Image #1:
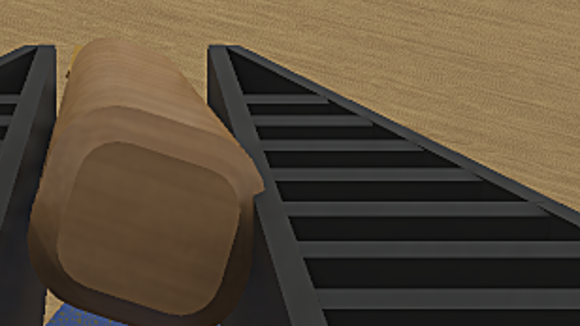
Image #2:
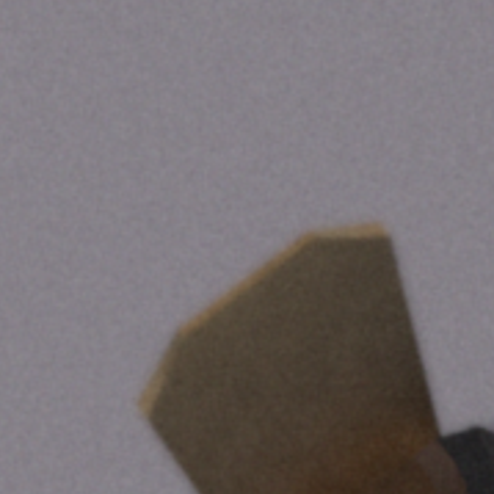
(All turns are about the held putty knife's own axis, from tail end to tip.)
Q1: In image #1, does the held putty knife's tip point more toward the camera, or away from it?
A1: away

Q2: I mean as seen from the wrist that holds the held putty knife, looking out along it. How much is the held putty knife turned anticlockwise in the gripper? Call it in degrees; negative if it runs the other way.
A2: -18

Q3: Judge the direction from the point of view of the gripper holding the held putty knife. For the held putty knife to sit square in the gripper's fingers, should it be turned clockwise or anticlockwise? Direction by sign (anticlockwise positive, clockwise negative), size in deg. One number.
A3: 18

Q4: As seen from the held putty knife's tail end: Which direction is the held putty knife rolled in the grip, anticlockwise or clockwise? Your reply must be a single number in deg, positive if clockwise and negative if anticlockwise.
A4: 18
